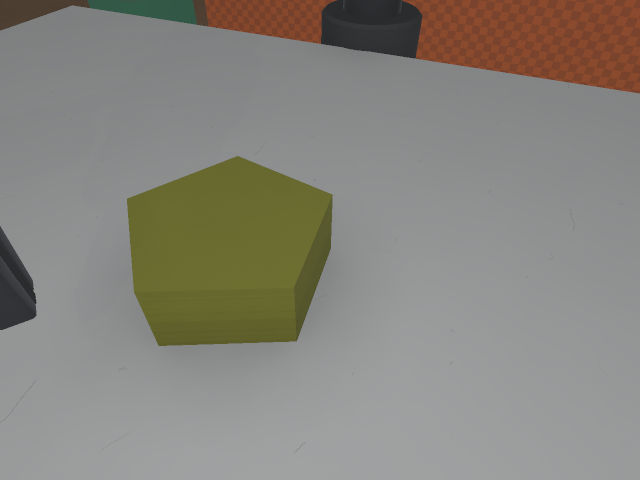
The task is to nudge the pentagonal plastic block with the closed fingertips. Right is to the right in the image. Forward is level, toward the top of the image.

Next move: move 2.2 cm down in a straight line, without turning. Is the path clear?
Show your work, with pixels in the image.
Path of the gripper's tip: (18, 305) to (49, 346)
Height above the table: 3.2 cm to 1.1 cm
Nothing is in the way.
Answer: Yes.
